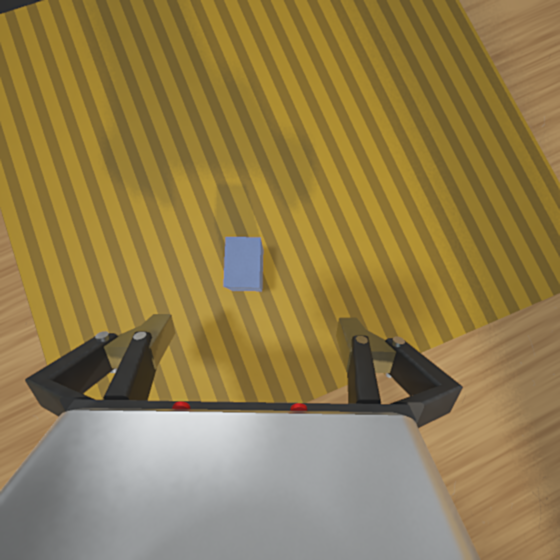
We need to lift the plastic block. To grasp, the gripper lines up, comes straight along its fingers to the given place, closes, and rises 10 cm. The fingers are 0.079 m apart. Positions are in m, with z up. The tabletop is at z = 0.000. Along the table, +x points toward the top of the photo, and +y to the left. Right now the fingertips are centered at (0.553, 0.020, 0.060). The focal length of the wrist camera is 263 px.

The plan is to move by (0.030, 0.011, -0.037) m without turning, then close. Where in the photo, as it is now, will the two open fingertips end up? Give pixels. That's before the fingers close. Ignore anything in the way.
(181, 273) and (306, 276)

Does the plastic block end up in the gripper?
Yes.
